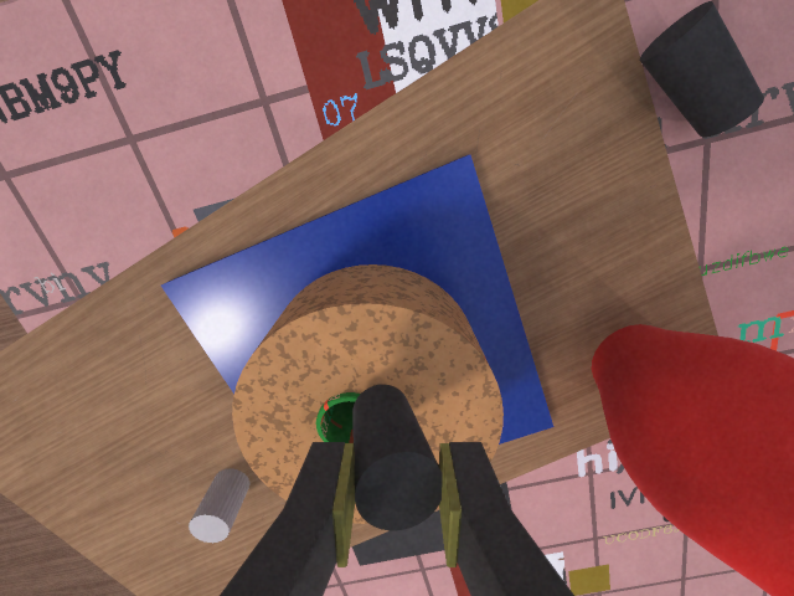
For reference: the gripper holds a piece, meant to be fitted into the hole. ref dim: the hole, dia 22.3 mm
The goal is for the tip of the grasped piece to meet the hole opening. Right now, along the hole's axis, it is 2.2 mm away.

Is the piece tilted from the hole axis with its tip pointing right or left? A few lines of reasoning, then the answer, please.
Tip at (381, 410)
30 mm back along its center line: (394, 467)
If it were straight, that would be at (378, 480)
The difference has a component of 14.9 px right
At about 3.61 px/mm, that's 14.9 / 3.61 = 4.1 mm
Its rear end leans asin(4.1 / 30) = 8° that way, so its tip points left
So: Left

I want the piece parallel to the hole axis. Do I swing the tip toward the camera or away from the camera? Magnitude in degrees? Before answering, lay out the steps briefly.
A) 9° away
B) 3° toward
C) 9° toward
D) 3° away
Tip at (381, 410)
30 mm back along its center line: (394, 467)
If it were straight, that would be at (378, 480)
The difference has a component of 12.5 px toward the camera
At about 2.77 px/mm, that's 12.5 / 2.77 = 4.5 mm
Its rear end leans asin(4.5 / 30) = 9° that way, so its tip points away from the camera
So: C

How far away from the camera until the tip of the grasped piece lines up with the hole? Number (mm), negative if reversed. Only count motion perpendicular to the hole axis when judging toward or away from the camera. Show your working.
Tip at (381, 410), hole at (350, 426)
Gap along the axis ≈ 2.2 mm
Pushed straight in, it lands at (381, 406)
Its miss has a component of 22.5 px toward the camera
Scale that way ≈ 2.24 px/mm
Offset = 22.5 / 2.24 = 10.0 mm
So: 10.0
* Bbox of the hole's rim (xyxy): [320, 401, 380, 450]
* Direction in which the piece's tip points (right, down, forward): [-0.17, -0.22, 0.96]
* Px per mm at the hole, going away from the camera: 2.2
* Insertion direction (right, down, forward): [-0.01, -0.36, 0.93]
